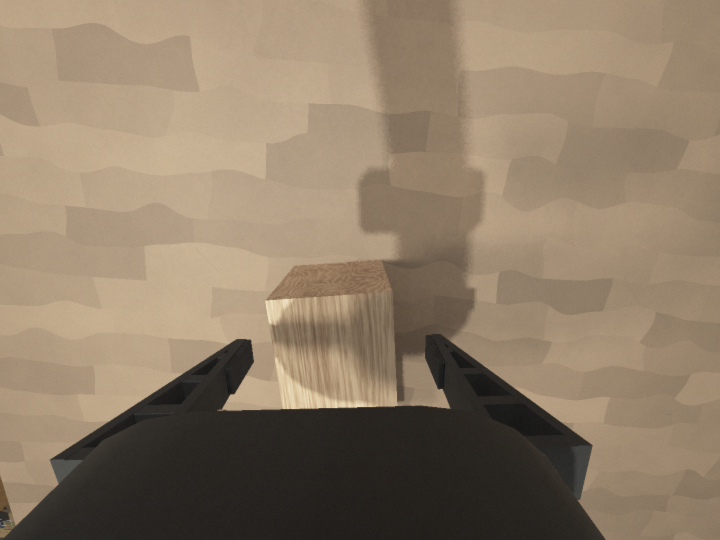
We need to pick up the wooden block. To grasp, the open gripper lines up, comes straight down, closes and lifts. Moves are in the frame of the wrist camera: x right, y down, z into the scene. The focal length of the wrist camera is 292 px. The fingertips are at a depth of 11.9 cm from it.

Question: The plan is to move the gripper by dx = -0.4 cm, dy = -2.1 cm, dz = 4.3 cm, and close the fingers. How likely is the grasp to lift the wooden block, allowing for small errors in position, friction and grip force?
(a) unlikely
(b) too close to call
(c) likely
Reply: c

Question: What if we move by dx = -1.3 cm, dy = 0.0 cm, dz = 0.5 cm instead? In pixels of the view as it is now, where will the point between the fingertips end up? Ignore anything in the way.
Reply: (310, 344)

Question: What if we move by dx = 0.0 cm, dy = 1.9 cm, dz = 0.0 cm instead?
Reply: (339, 393)
